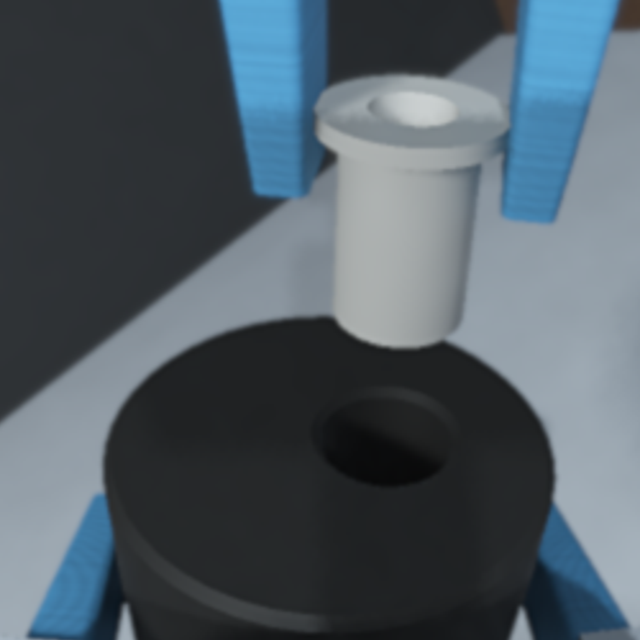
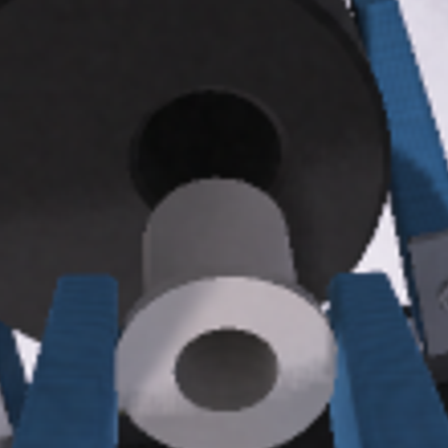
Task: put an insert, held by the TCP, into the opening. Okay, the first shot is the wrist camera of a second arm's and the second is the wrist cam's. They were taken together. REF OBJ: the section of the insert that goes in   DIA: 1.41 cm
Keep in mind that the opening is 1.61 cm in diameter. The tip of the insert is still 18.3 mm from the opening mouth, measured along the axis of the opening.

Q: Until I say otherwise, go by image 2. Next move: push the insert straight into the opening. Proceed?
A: Yes. It's lined up and straight, so guide it straight in.
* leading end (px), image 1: (398, 308)
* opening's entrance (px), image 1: (386, 433)
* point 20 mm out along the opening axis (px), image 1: (399, 294)
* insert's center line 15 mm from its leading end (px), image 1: (408, 182)
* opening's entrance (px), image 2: (209, 159)
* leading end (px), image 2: (216, 240)
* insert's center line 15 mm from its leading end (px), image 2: (222, 321)
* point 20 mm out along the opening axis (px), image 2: (216, 249)
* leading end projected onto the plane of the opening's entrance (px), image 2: (209, 159)
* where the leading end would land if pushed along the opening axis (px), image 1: (386, 433)
